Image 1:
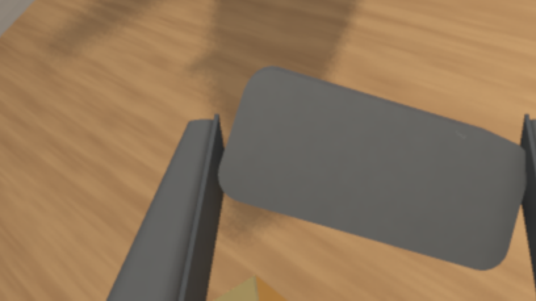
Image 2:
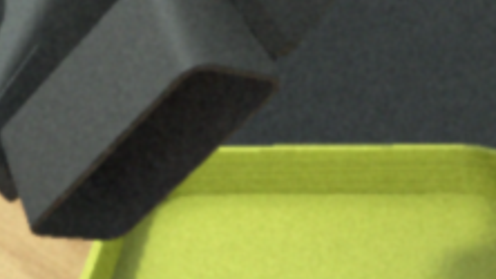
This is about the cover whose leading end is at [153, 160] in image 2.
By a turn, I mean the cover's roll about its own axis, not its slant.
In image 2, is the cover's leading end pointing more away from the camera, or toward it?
Toward
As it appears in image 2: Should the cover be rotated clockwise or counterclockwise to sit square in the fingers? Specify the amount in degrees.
Clockwise, 17 degrees
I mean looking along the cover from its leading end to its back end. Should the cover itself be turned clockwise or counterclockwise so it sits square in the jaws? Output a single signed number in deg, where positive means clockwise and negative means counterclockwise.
17
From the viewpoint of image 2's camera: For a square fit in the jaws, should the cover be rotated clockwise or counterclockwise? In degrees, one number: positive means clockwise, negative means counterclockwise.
17
